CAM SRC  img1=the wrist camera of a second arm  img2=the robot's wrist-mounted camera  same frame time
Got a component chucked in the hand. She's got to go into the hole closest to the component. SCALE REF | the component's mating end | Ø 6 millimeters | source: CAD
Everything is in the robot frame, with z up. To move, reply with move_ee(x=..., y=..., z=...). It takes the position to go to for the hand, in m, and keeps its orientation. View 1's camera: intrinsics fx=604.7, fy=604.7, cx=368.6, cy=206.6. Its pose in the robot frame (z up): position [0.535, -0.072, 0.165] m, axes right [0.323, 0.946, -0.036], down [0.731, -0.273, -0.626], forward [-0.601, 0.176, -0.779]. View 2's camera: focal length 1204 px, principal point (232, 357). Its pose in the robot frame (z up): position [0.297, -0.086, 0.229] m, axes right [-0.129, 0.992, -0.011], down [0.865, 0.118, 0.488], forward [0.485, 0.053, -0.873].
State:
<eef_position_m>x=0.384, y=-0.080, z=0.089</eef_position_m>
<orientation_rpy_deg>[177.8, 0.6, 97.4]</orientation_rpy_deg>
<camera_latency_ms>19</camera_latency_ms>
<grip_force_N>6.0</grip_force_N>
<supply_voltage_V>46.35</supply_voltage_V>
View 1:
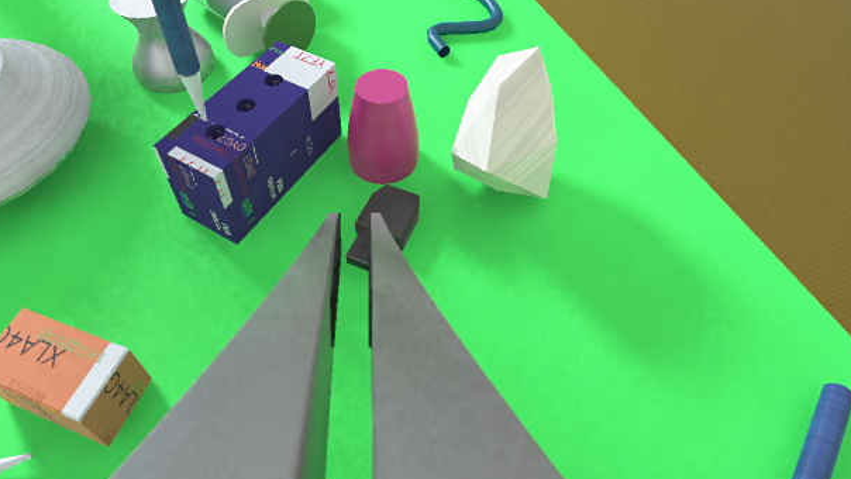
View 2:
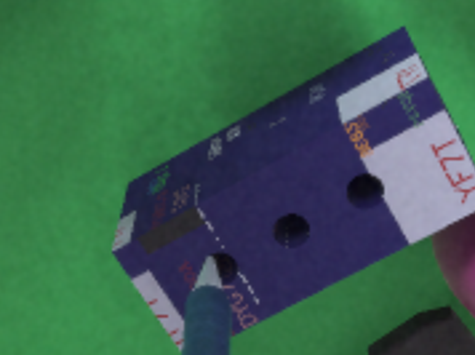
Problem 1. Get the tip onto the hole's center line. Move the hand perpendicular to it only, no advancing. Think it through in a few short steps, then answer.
Now at x=0.384, y=-0.080, z=0.089
Move by x=0.003, y=0.002, z=0.000
x: 0.384 + 0.003 = 0.387
y: -0.080 + 0.002 = -0.078
z: 0.089 + 0.000 = 0.089
Answer: move_ee(x=0.387, y=-0.078, z=0.089)
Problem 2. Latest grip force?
6.0 N
